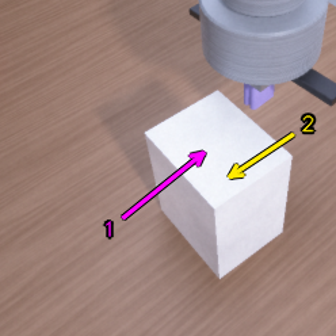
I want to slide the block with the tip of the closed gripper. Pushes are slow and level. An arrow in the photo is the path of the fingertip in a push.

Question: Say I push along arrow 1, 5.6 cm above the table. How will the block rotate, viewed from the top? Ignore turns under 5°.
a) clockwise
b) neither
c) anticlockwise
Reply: a
